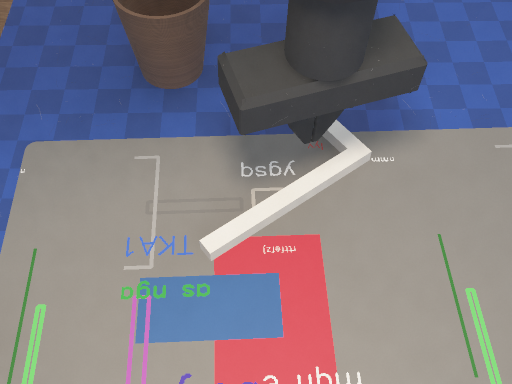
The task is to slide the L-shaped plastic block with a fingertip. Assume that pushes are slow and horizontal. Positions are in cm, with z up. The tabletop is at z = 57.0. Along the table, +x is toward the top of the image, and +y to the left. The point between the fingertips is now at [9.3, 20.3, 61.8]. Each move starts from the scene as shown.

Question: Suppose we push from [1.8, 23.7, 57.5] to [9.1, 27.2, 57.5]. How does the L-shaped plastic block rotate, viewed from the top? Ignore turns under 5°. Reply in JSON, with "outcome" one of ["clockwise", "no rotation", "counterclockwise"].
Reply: {"outcome": "clockwise"}

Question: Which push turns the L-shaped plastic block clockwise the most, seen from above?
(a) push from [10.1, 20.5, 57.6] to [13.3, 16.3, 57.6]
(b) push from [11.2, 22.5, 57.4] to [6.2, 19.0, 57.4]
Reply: (b)

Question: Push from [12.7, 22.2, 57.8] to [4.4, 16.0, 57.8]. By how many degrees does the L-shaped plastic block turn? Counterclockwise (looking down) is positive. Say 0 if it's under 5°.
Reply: -32

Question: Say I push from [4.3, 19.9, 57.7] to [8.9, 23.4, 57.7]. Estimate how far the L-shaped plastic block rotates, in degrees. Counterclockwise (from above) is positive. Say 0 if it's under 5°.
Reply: -27

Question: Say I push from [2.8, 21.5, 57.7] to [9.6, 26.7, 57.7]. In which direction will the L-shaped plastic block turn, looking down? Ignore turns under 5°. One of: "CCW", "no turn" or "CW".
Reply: CW

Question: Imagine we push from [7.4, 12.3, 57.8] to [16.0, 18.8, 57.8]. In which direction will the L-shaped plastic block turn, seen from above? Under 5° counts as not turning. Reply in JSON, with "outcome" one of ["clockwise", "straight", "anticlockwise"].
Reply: {"outcome": "anticlockwise"}

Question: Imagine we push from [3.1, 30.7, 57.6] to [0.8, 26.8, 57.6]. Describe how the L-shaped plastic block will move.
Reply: It slides, and turns counterclockwise by about 15° (seen from above).

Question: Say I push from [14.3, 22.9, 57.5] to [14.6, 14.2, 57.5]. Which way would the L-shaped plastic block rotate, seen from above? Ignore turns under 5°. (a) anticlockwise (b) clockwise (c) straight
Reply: b
